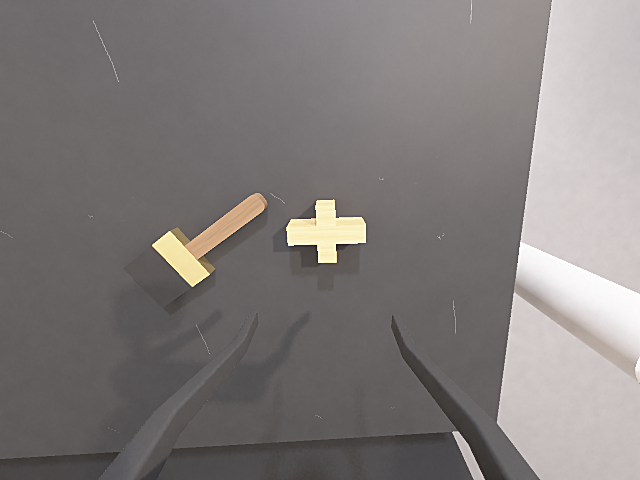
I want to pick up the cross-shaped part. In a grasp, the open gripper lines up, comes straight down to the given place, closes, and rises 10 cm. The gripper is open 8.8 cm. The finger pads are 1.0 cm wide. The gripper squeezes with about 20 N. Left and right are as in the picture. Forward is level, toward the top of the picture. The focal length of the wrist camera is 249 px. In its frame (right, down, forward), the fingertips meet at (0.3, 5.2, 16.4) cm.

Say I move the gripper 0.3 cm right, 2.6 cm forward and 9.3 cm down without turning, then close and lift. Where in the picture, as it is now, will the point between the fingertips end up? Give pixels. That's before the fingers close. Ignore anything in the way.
(328, 238)

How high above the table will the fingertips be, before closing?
0.9 cm

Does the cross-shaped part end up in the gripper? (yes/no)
yes

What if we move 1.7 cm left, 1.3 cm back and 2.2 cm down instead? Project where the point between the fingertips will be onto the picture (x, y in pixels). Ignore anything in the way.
(302, 315)

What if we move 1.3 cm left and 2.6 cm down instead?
(307, 298)

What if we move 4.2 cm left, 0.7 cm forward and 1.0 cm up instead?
(255, 318)

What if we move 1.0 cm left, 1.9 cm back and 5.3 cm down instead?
(313, 300)
